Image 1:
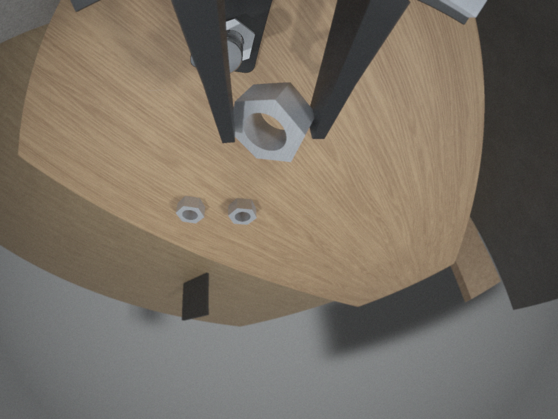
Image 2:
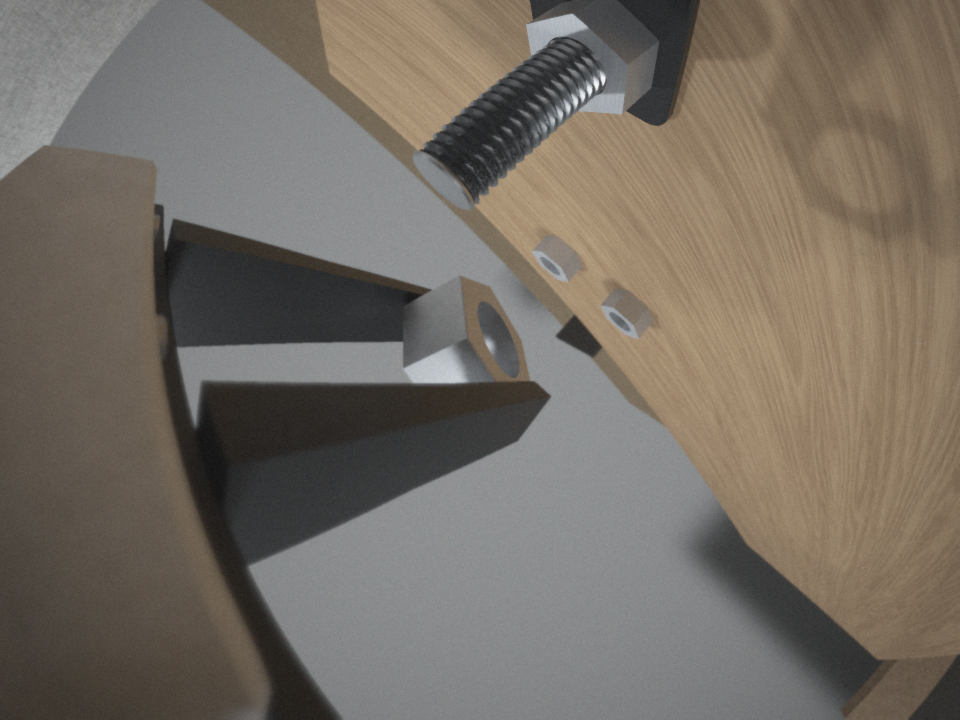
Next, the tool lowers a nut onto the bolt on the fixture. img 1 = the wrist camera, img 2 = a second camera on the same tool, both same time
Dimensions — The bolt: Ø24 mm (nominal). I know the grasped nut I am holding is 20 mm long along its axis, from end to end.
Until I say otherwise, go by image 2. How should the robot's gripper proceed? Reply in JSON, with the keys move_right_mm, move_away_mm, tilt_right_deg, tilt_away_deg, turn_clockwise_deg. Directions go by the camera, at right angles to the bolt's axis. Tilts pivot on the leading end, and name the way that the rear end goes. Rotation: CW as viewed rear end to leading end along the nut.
{"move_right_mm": -43.1, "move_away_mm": -3.9, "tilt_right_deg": 17, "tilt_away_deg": -26, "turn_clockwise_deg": 0}
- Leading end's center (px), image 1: (279, 112)
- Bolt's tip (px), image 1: (222, 57)
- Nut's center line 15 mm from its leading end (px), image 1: (268, 126)
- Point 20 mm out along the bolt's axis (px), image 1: (219, 65)
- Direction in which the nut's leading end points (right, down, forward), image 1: [0.38, -0.79, 0.48]
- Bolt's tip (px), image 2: (440, 183)
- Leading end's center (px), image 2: (499, 339)
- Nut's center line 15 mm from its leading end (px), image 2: (457, 358)
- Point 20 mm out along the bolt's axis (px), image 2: (391, 233)
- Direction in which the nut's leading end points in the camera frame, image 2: [0.84, -0.38, -0.38]
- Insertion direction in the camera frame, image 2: [0.68, -0.74, -0.04]
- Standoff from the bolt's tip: 21.1 mm
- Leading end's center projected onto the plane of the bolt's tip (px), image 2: (547, 287)
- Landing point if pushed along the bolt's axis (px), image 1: (274, 98)
